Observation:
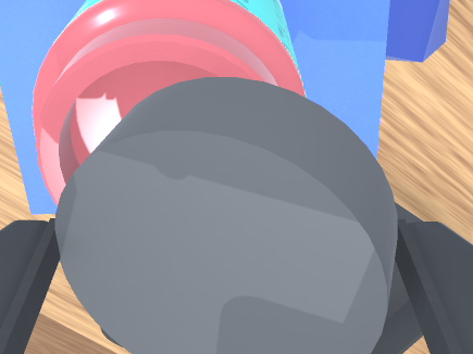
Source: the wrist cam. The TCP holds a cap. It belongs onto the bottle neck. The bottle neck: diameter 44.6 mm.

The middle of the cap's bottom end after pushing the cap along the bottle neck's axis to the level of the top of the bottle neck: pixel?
(241, 179)
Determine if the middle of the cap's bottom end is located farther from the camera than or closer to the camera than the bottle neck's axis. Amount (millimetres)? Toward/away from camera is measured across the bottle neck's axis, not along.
farther, 2 mm
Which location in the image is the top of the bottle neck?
(165, 162)
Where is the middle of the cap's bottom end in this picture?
(242, 216)
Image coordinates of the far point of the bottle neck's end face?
(161, 262)
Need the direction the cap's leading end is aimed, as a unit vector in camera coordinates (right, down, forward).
[0.28, -0.56, 0.78]
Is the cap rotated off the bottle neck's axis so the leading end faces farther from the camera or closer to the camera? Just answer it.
closer
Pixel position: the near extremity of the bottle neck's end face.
(170, 41)
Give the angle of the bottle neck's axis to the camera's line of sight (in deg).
28 deg
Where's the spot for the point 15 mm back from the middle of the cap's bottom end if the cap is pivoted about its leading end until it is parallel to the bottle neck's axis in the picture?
(244, 274)
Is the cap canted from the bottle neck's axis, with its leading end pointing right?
yes
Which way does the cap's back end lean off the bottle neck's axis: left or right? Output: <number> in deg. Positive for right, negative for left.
-16
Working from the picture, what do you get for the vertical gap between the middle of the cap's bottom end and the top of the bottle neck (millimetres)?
12 mm
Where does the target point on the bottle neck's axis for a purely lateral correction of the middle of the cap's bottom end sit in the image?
(158, 198)
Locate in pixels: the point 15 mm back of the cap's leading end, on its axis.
(213, 278)
